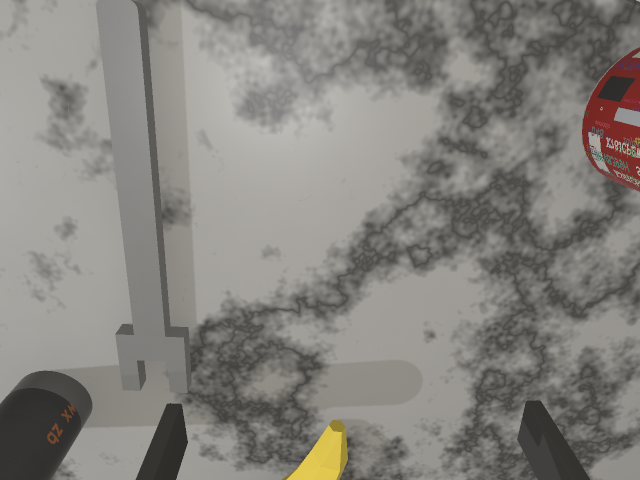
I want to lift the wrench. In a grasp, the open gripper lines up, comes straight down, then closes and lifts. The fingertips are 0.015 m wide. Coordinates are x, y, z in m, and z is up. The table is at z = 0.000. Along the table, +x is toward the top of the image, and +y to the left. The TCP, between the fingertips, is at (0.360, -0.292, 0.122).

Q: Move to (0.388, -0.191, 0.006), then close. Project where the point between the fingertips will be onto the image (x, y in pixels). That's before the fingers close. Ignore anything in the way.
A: (128, 197)

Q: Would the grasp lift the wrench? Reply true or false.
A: true

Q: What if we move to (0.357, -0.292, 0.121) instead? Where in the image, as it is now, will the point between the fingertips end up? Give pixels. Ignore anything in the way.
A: (352, 420)

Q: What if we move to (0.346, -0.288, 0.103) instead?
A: (333, 407)

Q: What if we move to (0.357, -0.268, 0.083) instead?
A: (276, 342)
